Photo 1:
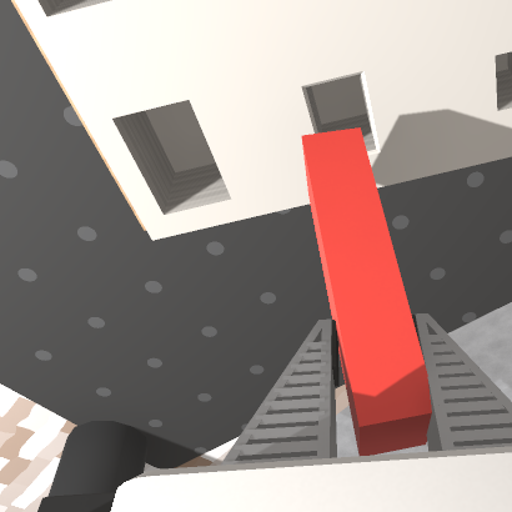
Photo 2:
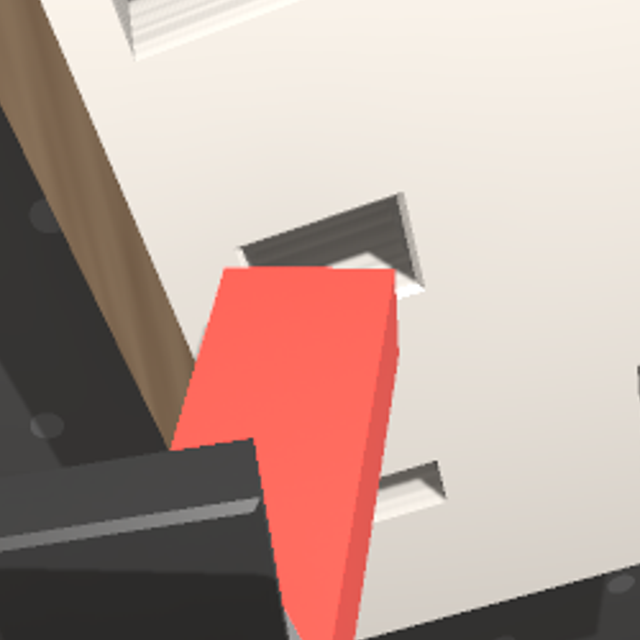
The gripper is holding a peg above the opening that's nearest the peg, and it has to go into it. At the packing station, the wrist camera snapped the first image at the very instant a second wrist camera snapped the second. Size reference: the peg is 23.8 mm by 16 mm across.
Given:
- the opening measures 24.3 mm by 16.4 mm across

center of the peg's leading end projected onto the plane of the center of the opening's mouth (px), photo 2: [297, 251]
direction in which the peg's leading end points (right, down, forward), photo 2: [0.20, -0.80, 0.56]
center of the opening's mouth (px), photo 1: [342, 121]
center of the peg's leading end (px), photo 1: [332, 163]

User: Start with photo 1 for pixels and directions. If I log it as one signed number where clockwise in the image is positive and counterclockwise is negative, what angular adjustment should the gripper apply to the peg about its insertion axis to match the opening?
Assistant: -9°

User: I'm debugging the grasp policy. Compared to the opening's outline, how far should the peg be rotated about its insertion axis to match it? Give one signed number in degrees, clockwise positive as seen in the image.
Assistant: -9°
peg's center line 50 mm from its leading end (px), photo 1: [367, 314]
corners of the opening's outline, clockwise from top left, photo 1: [305, 88], [361, 75], [376, 150], [326, 162]
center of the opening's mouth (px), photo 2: [332, 269]

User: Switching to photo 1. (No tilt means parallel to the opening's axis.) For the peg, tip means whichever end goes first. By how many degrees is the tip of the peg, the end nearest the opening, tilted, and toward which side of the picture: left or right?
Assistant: 3° to the left

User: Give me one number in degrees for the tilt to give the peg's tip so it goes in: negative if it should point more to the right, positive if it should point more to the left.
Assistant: -3°
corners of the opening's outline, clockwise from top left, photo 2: [242, 251], [398, 199], [418, 287], [271, 334]
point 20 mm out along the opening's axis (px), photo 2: [355, 348]
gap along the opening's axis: 16 mm
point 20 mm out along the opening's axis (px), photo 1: [348, 153]

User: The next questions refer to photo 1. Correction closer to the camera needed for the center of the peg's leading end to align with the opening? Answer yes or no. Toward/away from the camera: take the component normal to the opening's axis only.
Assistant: yes

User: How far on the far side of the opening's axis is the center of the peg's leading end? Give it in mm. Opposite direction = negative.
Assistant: +5
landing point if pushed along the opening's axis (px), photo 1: [329, 137]
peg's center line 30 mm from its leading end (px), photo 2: [278, 471]
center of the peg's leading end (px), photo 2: [313, 312]

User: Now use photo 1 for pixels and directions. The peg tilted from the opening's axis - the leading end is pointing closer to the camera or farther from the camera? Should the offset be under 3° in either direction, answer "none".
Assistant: closer

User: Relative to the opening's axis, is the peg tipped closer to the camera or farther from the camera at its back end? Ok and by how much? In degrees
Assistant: farther, 18°
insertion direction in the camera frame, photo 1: [-0.11, -0.67, 0.74]

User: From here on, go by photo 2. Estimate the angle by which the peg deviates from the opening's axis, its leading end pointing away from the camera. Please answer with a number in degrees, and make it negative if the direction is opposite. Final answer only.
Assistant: -2

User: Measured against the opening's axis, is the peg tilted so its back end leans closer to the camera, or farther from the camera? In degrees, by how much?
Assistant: farther, 2°
